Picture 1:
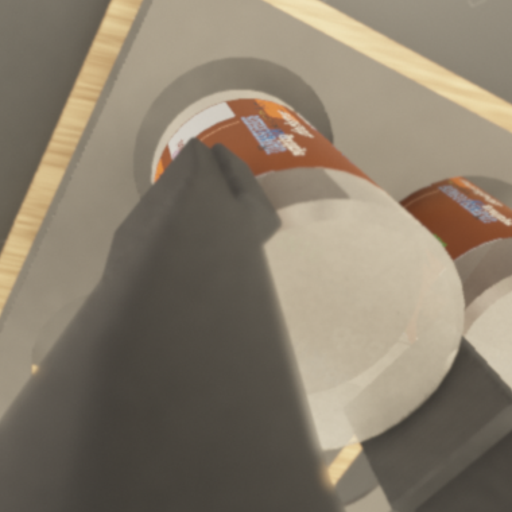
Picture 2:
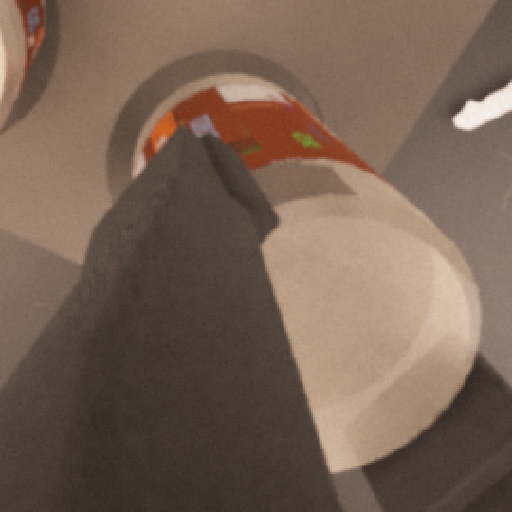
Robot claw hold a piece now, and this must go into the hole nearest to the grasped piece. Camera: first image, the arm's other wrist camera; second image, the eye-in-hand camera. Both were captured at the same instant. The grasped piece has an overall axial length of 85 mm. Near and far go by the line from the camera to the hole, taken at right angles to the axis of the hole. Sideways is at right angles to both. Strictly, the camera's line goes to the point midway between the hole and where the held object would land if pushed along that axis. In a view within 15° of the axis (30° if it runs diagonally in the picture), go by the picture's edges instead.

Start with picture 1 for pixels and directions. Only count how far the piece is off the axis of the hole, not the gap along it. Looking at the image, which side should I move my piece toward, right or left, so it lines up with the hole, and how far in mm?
Right, 1.2 mm
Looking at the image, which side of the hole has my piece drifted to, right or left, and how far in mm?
Left, 1.2 mm
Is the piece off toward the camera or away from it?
away
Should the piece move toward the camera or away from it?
toward
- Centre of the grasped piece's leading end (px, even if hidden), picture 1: (232,172)
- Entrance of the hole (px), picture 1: (232,161)
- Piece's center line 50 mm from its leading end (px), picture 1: (272,248)
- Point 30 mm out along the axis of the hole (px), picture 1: (253,199)
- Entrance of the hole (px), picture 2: (216,164)
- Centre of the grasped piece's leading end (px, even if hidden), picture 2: (223,165)
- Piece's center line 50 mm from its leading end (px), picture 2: (267,249)
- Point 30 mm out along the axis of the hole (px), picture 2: (238,206)
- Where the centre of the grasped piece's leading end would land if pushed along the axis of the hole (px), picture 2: (219,159)
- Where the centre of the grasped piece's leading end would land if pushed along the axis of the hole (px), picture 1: (229,166)
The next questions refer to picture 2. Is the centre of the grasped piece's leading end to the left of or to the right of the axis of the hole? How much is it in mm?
Right, 1.2 mm
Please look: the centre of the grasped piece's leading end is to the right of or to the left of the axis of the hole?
Right
